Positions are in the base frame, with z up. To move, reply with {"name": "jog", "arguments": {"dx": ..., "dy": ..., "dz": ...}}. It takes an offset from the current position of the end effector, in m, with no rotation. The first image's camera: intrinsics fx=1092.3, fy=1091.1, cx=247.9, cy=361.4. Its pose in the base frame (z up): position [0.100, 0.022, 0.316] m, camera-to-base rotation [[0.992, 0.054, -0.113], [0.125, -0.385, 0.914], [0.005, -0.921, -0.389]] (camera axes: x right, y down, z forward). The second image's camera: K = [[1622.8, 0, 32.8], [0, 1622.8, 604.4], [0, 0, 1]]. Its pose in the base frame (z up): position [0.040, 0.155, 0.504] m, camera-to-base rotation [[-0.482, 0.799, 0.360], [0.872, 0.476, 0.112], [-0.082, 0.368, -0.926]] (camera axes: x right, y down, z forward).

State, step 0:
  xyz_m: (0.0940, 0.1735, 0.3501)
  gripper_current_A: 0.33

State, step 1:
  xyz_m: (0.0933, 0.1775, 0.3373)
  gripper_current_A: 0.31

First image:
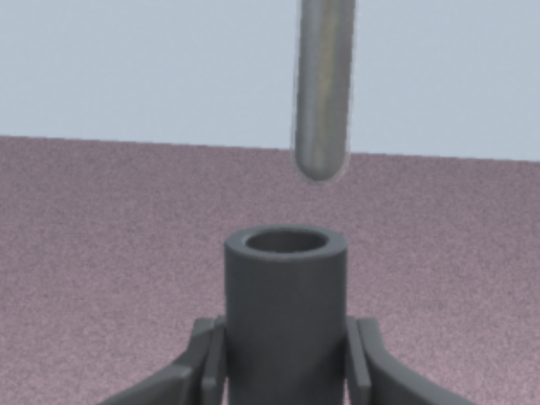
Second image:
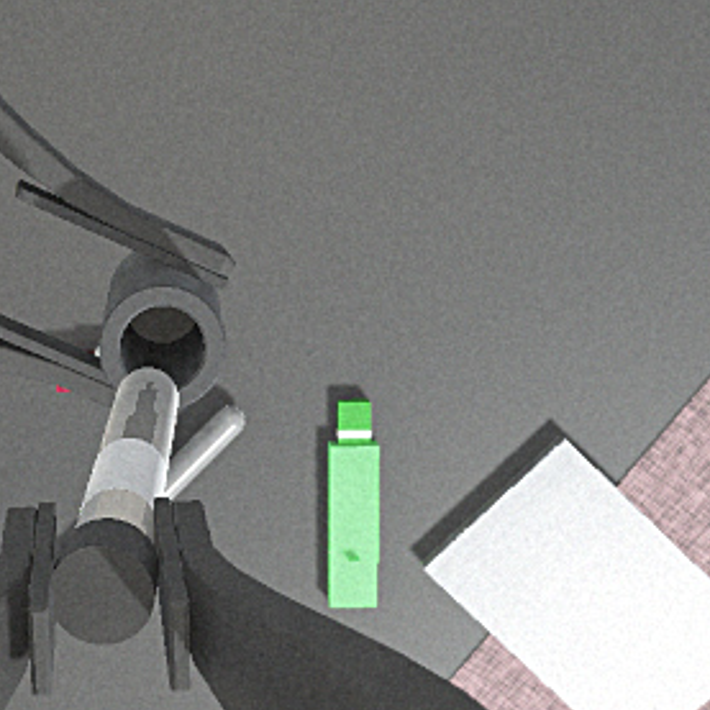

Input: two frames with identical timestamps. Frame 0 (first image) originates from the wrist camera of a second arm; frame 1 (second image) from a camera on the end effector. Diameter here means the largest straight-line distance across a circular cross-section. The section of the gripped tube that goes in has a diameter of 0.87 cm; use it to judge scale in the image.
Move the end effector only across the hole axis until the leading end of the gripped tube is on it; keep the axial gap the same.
{"name": "jog", "arguments": {"dx": -0.0047, "dy": -0.0007, "dz": -0.0001}}
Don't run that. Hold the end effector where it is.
{"name": "jog", "arguments": {"dx": 0.0000, "dy": 0.0000, "dz": 0.0000}}
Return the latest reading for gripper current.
0.31 A
